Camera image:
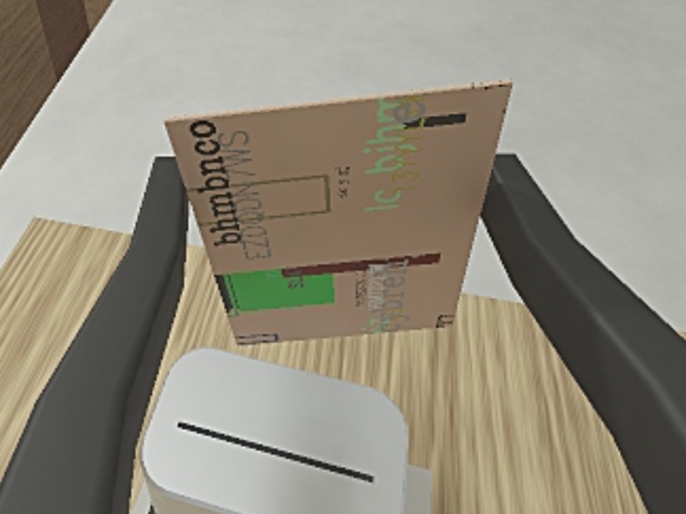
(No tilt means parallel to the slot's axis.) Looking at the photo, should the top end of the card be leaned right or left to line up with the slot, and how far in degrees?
Right, 5°

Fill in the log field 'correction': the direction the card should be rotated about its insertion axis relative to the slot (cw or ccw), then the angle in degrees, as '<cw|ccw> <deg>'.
cw 17

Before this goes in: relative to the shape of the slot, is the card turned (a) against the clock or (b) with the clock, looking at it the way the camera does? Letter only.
a

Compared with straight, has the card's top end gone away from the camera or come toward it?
Toward

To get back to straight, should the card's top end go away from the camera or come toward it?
Away

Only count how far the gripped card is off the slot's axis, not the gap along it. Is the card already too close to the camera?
No

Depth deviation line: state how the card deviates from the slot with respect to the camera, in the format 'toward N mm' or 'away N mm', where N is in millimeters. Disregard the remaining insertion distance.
away 14.4 mm

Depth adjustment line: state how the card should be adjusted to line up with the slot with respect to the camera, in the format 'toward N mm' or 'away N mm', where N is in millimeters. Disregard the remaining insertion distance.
toward 14.4 mm

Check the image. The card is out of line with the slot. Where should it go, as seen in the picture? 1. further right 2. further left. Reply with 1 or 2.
2

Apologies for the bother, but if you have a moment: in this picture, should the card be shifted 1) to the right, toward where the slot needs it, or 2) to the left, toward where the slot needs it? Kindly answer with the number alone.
2
